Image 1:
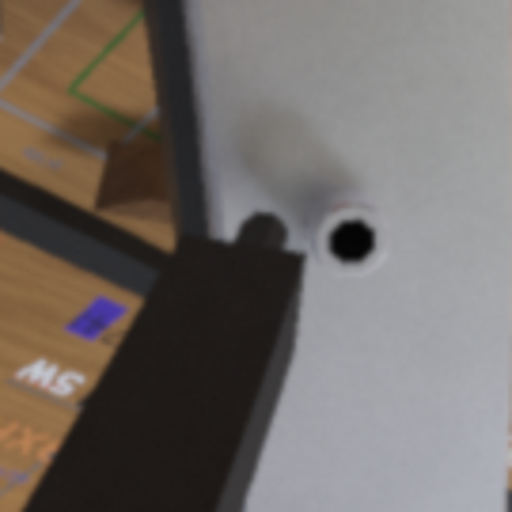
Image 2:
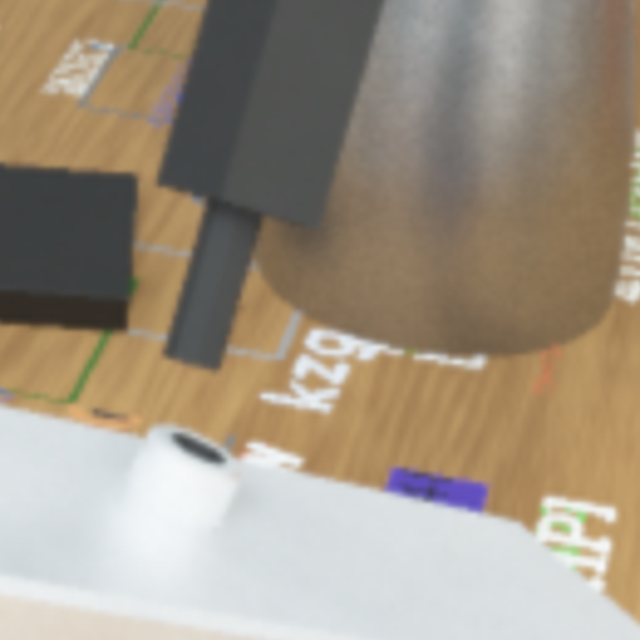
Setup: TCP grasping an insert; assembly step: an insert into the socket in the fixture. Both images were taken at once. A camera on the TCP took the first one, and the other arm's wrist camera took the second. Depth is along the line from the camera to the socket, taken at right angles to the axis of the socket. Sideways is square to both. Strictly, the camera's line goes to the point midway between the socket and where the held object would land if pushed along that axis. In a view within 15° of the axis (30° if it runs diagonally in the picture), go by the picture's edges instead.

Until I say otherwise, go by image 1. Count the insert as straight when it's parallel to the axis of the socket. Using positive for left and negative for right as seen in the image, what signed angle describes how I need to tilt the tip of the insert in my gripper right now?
16°

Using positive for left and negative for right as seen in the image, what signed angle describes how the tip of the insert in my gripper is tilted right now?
-16°
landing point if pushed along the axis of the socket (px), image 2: (171, 401)
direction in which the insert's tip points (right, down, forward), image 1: [0.36, -0.47, 0.81]
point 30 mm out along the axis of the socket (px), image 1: (422, 394)
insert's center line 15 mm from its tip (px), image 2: (243, 181)
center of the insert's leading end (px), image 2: (190, 364)

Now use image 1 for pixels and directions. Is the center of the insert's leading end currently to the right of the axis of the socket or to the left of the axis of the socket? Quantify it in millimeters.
7 mm left

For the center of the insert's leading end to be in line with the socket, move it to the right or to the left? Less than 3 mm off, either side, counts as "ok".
right
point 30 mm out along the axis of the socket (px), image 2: (378, 97)
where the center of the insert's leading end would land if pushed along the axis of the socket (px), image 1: (260, 219)
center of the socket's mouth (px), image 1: (351, 241)
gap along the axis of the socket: 3 mm
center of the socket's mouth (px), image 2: (198, 448)
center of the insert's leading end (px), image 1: (264, 233)

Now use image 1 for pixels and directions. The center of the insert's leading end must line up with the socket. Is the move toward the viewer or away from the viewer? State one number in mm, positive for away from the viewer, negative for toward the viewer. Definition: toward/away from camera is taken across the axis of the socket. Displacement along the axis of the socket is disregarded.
6
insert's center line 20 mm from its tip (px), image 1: (222, 332)
